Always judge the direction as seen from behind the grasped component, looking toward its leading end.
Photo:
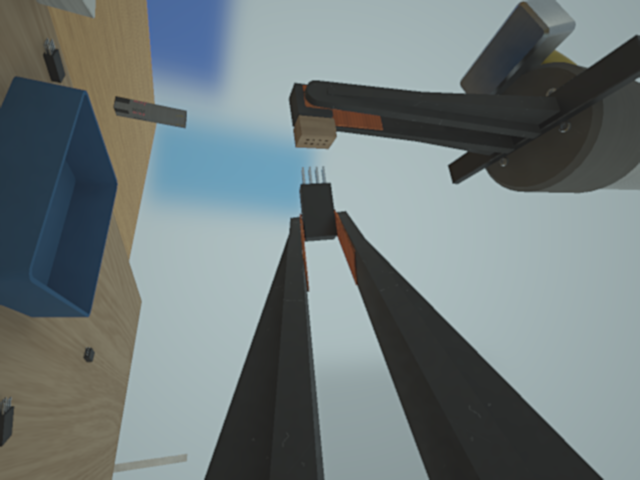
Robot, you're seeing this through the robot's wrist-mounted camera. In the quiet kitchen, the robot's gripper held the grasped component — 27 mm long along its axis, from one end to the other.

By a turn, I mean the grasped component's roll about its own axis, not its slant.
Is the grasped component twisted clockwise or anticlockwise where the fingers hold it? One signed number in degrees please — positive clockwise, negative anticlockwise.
+7.9
